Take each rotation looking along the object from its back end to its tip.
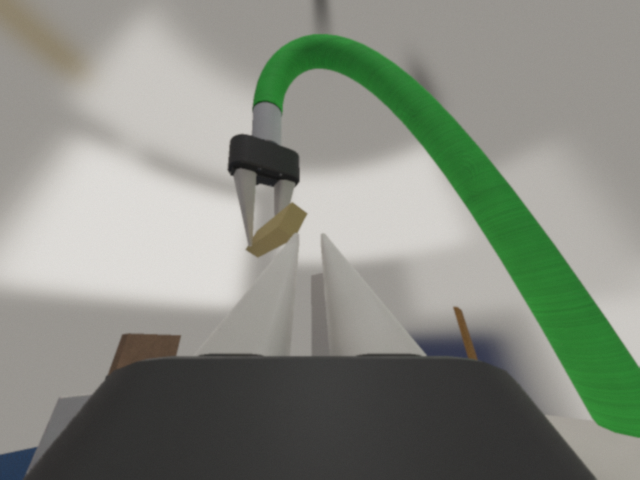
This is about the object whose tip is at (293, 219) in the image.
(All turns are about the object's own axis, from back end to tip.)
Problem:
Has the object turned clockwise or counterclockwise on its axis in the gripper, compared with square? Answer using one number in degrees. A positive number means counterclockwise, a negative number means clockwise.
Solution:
28
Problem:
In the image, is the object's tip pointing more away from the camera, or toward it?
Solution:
Toward
